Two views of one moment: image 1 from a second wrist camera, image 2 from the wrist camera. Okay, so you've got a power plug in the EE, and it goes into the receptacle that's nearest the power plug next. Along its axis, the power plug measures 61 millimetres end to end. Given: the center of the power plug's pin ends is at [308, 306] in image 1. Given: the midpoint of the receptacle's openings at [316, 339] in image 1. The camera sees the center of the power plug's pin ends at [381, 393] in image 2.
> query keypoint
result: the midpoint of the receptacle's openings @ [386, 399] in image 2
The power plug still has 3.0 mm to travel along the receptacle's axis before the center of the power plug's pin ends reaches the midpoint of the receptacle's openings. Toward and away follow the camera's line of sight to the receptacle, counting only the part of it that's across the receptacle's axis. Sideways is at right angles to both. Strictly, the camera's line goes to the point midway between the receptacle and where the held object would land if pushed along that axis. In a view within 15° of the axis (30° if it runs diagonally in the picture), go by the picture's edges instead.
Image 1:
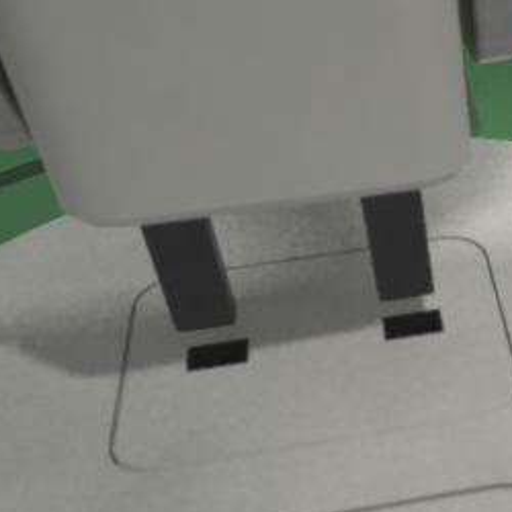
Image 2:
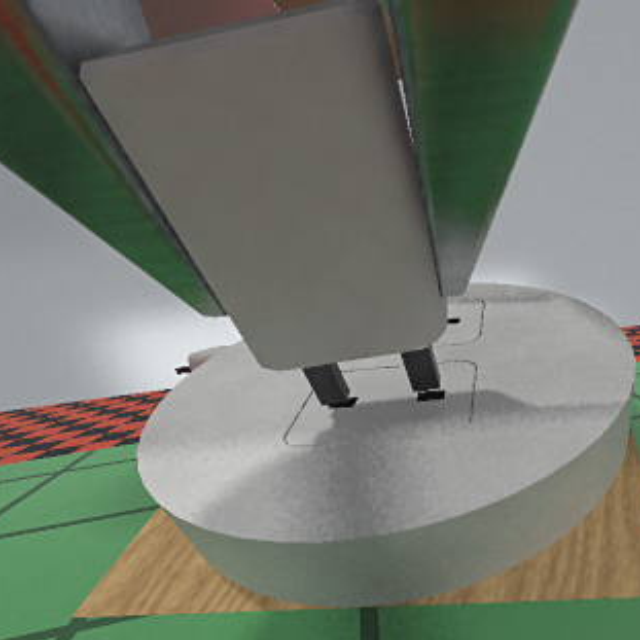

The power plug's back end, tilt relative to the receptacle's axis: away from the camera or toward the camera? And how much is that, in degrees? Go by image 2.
Toward, 7 degrees
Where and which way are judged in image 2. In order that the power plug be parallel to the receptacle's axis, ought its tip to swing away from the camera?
No
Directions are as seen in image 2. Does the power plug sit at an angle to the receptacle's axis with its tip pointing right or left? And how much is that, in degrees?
Right, 4 degrees
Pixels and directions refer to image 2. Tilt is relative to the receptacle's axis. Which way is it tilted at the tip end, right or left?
right
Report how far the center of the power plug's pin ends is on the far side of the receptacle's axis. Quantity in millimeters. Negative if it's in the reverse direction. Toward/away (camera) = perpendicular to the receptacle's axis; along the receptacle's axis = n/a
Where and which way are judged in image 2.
-2
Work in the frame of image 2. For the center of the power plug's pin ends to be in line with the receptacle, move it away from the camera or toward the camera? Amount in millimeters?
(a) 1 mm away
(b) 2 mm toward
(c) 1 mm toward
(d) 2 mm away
d
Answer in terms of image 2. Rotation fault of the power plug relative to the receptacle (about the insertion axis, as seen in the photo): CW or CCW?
CCW
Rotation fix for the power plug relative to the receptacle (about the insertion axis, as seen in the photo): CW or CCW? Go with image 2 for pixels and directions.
CW
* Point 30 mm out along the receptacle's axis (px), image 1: [237, 75]
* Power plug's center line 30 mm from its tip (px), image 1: [240, 16]
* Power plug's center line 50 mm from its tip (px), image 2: [273, 128]
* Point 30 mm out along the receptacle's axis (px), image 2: [346, 267]
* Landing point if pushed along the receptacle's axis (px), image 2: [385, 404]
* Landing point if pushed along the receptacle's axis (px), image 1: [315, 327]
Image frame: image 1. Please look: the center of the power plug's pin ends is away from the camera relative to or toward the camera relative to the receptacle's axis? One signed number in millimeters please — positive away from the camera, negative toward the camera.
2
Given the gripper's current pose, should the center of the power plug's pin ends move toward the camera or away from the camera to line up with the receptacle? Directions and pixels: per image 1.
Toward
